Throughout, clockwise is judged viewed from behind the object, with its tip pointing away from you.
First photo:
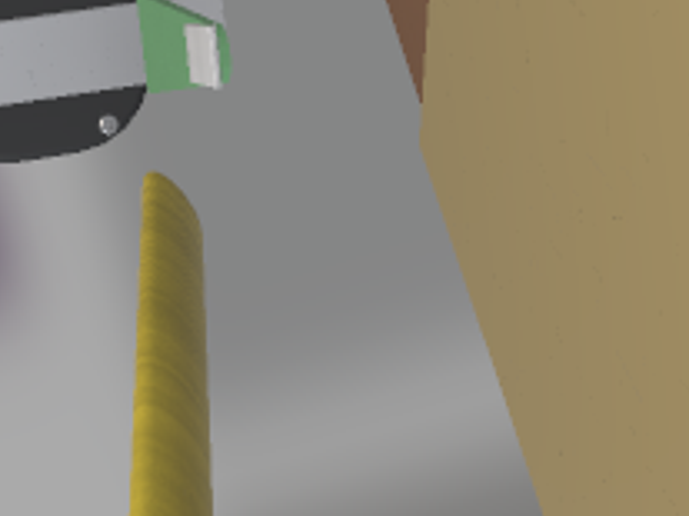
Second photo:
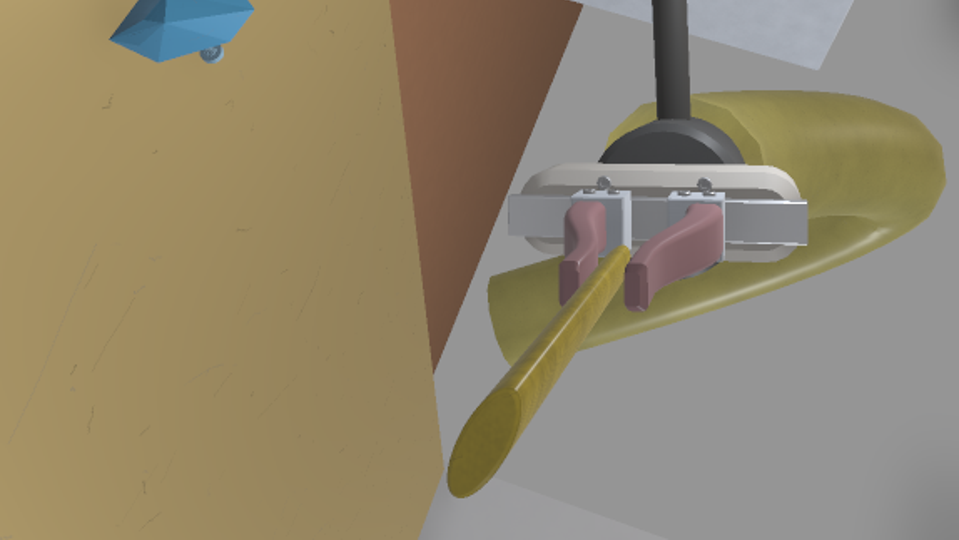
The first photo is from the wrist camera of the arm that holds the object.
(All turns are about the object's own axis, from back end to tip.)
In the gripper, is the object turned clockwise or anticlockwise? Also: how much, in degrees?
Anticlockwise, 30°
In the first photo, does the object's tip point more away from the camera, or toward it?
Away
